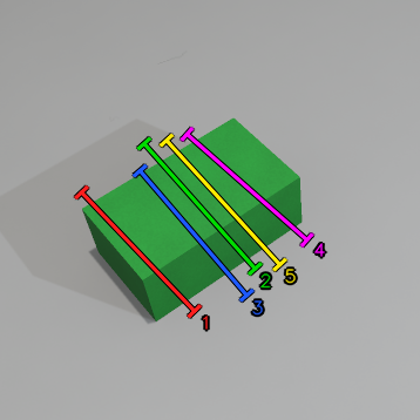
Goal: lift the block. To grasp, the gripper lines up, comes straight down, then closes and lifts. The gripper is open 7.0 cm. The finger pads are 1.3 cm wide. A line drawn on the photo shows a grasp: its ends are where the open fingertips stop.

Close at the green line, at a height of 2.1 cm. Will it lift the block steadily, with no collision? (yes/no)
yes
